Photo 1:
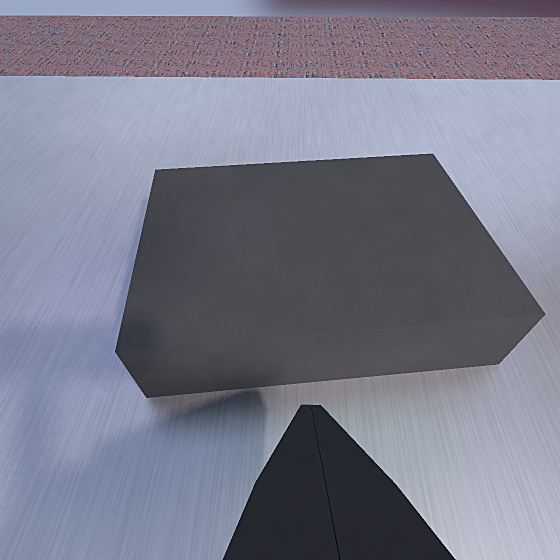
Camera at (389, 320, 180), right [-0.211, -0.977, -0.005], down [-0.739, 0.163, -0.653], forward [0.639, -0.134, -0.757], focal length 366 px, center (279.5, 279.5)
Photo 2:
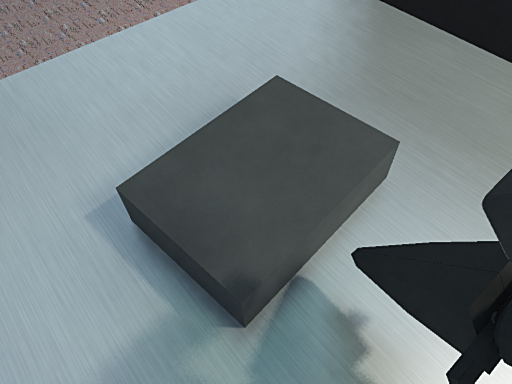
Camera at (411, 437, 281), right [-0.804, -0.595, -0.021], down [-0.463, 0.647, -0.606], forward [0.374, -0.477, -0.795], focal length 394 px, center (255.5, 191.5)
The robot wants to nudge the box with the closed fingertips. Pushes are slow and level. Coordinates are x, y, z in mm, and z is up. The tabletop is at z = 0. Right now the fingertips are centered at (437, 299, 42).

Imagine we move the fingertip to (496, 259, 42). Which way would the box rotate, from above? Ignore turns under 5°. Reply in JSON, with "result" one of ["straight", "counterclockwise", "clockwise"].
{"result": "counterclockwise"}

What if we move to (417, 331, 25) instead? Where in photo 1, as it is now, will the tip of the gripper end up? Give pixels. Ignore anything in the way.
(234, 504)

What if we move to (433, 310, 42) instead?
(282, 432)

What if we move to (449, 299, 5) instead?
(299, 419)

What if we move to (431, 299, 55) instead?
(317, 417)
